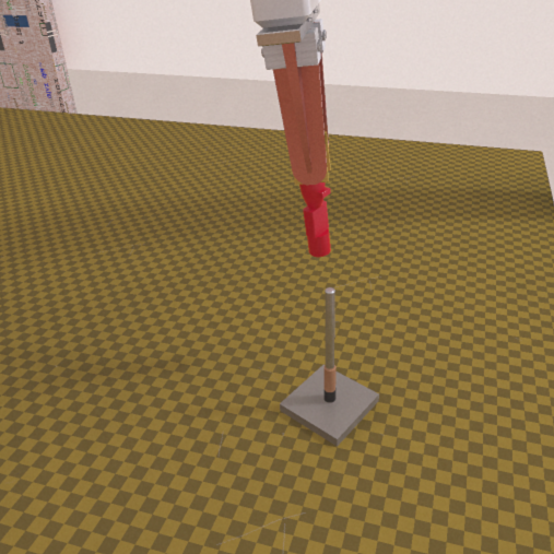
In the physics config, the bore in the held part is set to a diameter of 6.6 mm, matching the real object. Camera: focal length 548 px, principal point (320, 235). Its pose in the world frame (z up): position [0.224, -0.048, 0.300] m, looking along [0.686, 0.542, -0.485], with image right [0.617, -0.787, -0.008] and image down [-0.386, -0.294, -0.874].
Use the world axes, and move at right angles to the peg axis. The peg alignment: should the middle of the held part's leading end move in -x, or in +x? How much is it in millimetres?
-x, 32.6 mm
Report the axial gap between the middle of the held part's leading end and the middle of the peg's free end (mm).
1.0 mm
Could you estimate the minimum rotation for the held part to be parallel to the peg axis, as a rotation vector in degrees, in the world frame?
[1, 6, 0]
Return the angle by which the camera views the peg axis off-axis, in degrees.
55 deg
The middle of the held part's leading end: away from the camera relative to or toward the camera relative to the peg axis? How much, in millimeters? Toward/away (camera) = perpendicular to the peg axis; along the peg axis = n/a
away, 46.4 mm
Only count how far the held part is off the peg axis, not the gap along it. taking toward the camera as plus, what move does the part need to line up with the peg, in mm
+46.4 mm
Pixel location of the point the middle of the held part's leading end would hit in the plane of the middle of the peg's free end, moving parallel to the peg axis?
(319, 252)
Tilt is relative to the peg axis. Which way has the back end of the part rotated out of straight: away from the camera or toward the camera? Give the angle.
Toward the camera, 4°
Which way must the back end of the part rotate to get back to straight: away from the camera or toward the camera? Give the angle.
Away from the camera, 4°
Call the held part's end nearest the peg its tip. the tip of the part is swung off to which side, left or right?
right
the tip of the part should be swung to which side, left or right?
left
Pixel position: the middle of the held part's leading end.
(319, 251)
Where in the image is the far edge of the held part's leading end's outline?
(319, 244)
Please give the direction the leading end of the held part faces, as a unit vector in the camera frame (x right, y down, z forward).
[0.09, 0.83, 0.55]
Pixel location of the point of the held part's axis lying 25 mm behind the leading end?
(316, 221)
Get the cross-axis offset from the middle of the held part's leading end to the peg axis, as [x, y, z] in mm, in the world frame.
[-32.6, -33.7, 0.0]
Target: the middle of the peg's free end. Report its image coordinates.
(329, 289)
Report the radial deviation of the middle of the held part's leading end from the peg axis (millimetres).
46.9 mm
